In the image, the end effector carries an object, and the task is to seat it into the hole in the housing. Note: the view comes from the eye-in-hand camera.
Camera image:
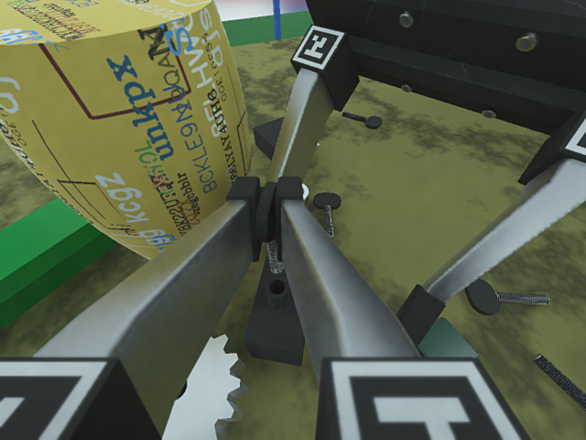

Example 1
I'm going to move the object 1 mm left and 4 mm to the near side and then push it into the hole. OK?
Yes. It's already straight, so go ahead.
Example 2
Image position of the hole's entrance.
(277, 286)
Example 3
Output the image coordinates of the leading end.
(277, 268)
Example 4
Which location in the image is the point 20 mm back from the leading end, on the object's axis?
(273, 240)
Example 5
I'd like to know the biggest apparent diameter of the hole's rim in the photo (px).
16 px
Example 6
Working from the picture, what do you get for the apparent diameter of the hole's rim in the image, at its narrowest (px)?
15 px
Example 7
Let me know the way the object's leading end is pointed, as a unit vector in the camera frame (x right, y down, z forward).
[0.02, 0.66, 0.75]
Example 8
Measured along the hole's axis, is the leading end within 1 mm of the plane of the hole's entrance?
no
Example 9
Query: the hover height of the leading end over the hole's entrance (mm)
9 mm
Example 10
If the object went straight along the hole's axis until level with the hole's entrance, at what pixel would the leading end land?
(278, 277)
